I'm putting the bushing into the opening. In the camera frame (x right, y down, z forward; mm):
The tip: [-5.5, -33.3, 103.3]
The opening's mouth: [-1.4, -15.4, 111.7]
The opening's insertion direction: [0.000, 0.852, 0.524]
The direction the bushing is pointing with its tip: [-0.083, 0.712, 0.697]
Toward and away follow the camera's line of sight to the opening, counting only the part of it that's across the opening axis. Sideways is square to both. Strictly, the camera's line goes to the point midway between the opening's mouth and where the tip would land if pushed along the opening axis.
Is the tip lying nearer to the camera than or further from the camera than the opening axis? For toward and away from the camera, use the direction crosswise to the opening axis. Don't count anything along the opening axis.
further
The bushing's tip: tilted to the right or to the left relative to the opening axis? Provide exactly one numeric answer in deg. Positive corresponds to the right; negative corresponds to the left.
-4
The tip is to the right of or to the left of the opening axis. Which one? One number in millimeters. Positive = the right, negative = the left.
-4.1
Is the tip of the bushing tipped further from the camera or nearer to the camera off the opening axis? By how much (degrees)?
further, 13°
